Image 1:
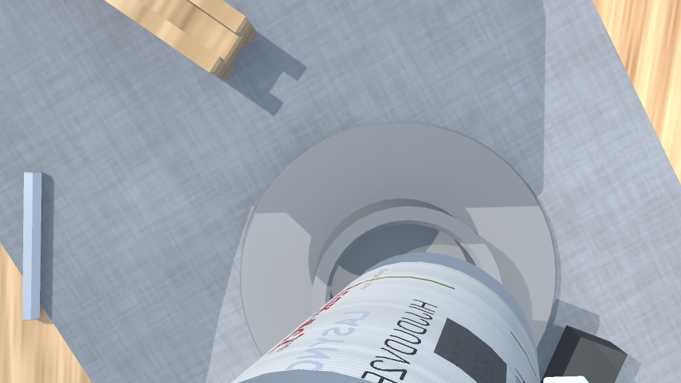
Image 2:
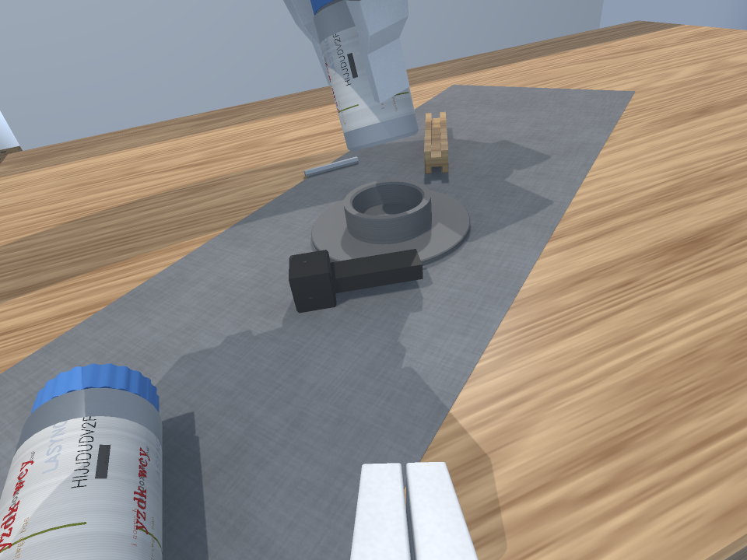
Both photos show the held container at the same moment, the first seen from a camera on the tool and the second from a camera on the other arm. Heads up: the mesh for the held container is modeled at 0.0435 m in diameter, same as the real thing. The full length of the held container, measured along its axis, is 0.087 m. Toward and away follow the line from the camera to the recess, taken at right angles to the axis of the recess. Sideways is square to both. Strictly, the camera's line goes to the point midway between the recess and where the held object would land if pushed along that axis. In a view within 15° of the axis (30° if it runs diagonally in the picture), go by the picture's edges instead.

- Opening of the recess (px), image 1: (407, 301)
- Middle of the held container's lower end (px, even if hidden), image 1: (430, 348)
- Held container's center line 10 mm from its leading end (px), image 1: (421, 367)
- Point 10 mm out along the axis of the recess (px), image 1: (412, 313)
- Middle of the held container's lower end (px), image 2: (383, 142)
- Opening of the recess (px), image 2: (386, 197)
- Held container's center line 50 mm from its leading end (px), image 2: (362, 53)
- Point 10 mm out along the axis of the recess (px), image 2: (385, 183)
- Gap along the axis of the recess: 35.2 mm
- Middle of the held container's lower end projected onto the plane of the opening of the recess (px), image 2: (388, 196)
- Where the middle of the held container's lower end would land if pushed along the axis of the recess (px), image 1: (406, 295)
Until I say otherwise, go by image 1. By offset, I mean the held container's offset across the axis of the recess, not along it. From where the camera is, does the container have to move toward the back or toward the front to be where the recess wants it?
back
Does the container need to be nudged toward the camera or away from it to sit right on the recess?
Away from it
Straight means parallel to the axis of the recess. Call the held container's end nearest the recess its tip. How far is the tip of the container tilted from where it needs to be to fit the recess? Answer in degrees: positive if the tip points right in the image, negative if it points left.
+18.0°
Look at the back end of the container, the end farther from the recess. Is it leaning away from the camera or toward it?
Toward it
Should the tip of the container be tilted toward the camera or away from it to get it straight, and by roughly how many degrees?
Toward the camera, 9.4°
